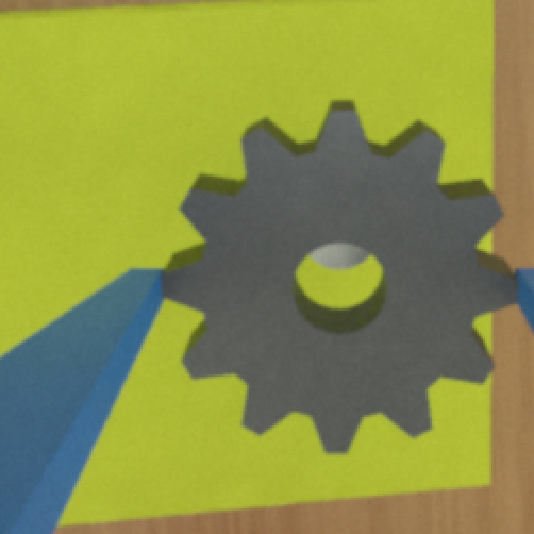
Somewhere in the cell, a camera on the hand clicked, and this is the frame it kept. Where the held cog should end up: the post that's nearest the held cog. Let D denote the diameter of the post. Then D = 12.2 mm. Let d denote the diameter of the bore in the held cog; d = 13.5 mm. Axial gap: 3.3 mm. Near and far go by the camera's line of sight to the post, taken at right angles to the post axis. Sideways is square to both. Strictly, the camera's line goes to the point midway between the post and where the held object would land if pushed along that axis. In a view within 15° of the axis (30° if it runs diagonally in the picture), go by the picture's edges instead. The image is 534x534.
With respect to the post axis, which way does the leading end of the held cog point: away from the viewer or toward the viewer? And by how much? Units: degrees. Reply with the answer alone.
away, 5 deg

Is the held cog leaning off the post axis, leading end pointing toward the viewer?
no

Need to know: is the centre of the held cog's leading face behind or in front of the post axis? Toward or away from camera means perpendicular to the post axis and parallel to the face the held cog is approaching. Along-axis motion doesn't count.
behind
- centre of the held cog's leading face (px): (338, 266)
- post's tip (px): (341, 232)
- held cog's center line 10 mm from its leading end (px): (339, 284)
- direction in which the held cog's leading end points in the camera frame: [0.00, -0.25, 0.97]
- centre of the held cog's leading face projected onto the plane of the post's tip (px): (336, 259)
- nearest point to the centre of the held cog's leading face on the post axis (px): (344, 238)
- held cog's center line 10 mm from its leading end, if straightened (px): (347, 287)
